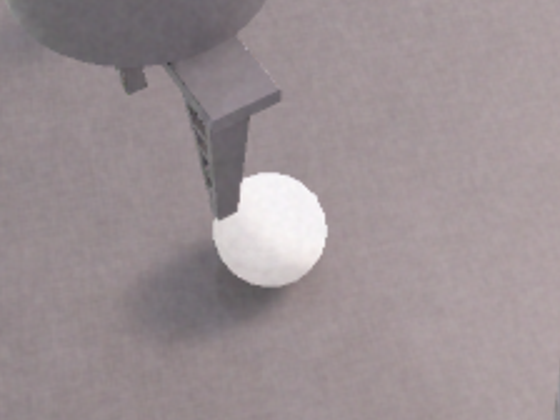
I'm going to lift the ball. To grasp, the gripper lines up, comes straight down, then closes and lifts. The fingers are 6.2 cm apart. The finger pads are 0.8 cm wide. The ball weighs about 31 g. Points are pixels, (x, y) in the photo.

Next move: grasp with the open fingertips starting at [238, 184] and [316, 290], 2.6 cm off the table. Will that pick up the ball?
Yes.
